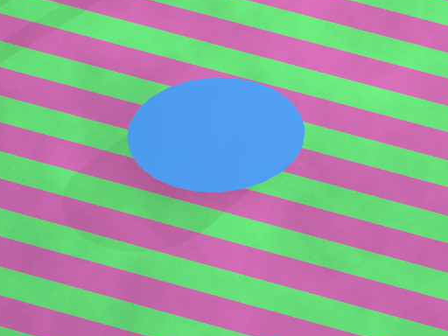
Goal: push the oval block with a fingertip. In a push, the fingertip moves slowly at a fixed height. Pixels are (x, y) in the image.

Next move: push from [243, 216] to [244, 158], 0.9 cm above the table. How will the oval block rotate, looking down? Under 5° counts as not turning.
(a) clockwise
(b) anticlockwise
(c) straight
b
